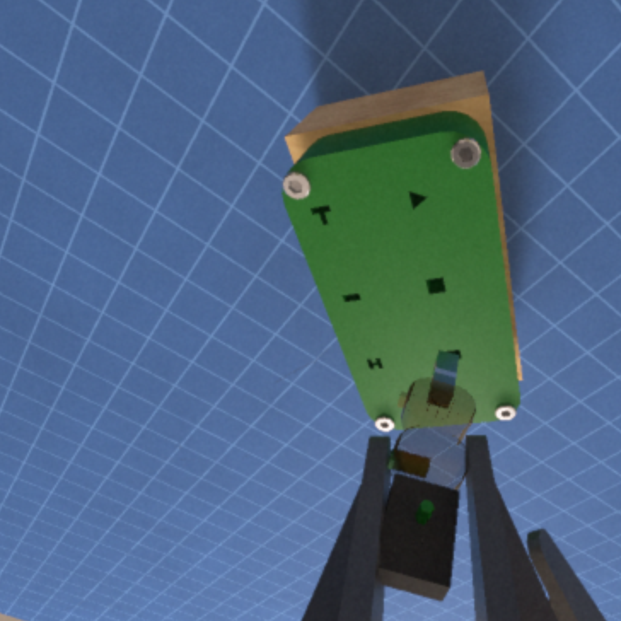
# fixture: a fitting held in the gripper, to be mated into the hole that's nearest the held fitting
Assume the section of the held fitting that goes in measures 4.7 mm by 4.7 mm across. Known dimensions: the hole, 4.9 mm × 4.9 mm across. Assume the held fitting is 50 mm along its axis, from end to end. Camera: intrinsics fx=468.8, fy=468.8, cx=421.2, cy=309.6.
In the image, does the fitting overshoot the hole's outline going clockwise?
Yes.

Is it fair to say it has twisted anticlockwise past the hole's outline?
No

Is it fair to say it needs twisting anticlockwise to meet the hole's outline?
Yes

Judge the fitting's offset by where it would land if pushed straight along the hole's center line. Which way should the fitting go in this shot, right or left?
It should go left.

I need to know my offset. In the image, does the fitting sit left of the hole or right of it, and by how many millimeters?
Right of it, 3.7 mm

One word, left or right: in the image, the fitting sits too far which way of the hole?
right

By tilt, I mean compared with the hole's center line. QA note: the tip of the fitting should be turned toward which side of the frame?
Left

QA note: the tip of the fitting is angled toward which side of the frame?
Right

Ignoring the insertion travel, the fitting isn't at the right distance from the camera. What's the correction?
Bring it closer to the camera.

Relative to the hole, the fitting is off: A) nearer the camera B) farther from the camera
B

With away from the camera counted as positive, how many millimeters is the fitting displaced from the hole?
1.2 mm
